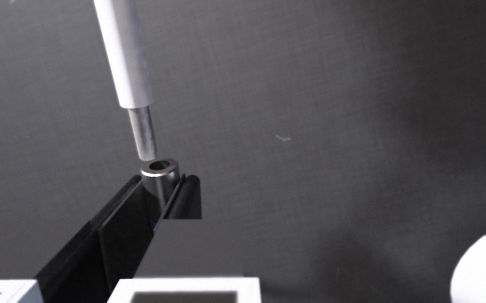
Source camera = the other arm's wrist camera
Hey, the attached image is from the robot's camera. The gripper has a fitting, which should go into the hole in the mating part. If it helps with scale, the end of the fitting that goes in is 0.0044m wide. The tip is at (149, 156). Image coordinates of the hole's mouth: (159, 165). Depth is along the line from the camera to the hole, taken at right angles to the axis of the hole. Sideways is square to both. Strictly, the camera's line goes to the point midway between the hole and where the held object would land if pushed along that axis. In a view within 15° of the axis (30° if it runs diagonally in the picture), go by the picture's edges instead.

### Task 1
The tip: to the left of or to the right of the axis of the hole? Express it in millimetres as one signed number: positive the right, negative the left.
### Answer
-2

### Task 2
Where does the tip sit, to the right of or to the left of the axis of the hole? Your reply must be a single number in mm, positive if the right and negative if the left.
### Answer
-2

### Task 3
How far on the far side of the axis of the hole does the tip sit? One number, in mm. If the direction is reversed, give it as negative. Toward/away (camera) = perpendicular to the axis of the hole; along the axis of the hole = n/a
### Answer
1

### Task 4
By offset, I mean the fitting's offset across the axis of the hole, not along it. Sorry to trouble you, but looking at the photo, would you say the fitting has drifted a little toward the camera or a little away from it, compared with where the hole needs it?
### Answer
away

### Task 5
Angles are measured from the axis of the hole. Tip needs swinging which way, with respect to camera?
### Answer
Toward the camera.

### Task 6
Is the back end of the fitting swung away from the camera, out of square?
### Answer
No

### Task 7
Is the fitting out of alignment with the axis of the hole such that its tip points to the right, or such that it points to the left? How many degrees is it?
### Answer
1.5° right

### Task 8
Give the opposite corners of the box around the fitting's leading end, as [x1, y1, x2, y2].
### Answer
[139, 151, 158, 161]

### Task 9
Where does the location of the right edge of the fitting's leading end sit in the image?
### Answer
(158, 154)

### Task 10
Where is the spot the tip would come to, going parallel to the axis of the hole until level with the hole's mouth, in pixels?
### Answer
(150, 165)
